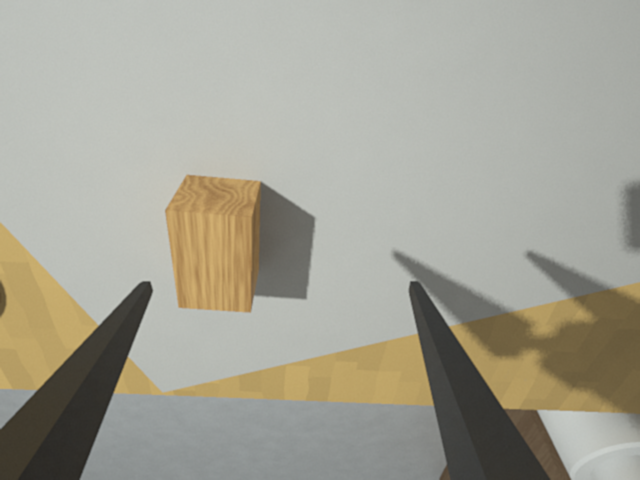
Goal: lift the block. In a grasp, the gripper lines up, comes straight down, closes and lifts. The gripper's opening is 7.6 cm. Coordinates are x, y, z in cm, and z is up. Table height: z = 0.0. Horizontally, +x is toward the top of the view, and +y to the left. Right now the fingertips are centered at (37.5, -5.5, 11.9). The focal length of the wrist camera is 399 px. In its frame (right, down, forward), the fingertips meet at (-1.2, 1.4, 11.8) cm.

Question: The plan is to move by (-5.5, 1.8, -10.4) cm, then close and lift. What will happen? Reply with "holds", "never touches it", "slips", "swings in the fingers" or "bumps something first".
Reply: bumps something first
